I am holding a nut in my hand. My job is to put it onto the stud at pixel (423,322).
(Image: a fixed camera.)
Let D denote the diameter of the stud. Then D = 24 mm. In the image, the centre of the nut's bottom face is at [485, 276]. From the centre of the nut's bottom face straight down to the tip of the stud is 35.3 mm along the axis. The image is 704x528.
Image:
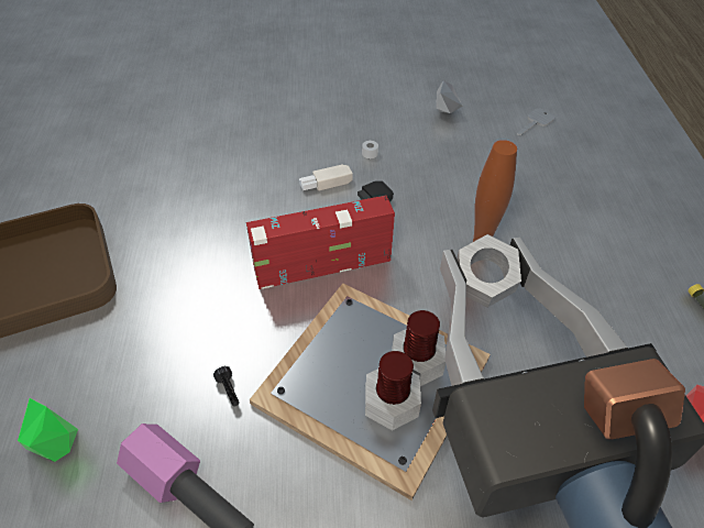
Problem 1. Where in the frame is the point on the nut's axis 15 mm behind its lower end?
[488, 268]
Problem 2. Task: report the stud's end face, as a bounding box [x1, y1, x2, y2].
[408, 310, 439, 335]
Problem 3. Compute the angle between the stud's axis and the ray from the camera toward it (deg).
36
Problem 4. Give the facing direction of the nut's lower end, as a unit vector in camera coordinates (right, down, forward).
[0.05, 0.39, 0.92]
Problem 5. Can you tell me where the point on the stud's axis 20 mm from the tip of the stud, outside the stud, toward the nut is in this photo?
[426, 305]
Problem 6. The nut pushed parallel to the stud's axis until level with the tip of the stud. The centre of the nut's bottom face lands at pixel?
[476, 308]
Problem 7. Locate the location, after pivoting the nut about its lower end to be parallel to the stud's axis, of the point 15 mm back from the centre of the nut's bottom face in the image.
[489, 262]
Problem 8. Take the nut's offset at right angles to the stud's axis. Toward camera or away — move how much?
23.3 mm toward the camera.
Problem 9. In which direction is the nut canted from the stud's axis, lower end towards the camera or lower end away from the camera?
Away
